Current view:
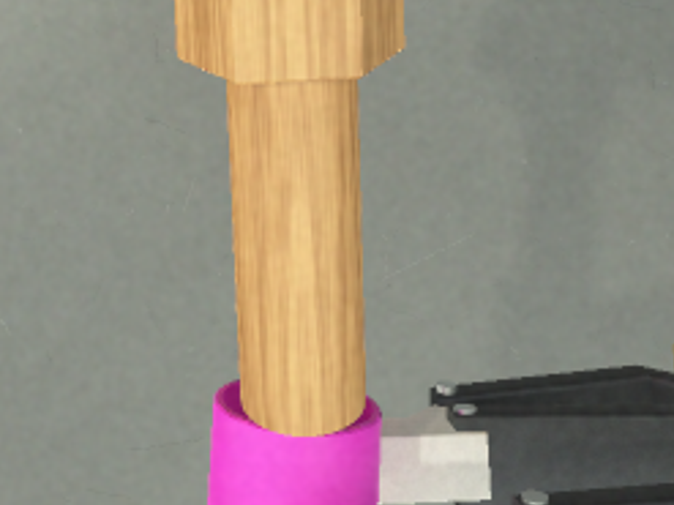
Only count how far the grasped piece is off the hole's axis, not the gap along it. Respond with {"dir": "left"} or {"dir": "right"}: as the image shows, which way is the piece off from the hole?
{"dir": "right"}
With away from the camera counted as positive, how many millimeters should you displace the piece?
7 mm
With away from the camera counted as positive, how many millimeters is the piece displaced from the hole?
-7 mm
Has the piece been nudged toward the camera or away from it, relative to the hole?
Toward it
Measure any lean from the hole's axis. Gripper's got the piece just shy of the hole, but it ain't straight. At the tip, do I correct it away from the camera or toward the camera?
Toward
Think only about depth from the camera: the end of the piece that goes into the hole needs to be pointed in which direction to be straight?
Toward the camera
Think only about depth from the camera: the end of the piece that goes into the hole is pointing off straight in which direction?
Away from the camera
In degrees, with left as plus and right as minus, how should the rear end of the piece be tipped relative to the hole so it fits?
-4°
